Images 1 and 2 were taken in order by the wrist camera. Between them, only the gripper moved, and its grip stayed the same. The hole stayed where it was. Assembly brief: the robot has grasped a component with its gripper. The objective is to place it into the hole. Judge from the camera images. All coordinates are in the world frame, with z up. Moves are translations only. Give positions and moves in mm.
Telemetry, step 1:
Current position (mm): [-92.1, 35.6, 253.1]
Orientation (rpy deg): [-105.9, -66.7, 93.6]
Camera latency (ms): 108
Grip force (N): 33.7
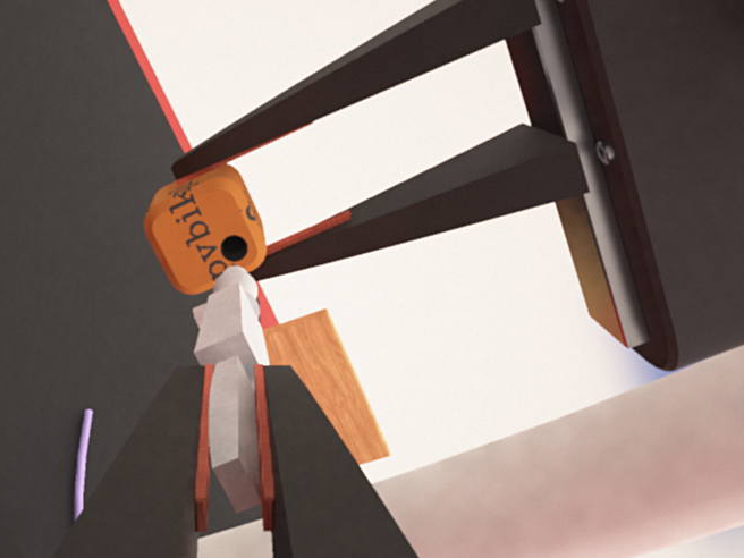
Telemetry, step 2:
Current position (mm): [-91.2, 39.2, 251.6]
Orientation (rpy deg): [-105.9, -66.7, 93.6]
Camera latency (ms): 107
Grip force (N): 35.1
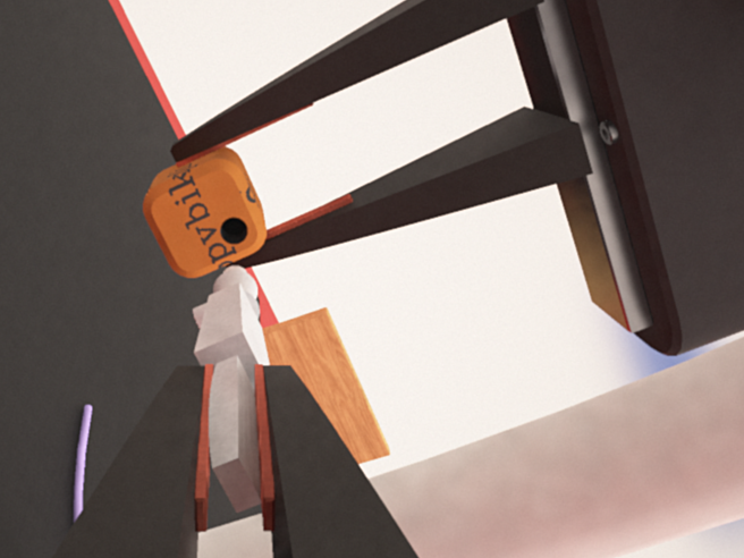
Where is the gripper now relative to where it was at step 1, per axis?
[0.9, 3.6, -1.5]
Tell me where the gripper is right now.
[-91.2, 39.2, 251.6]
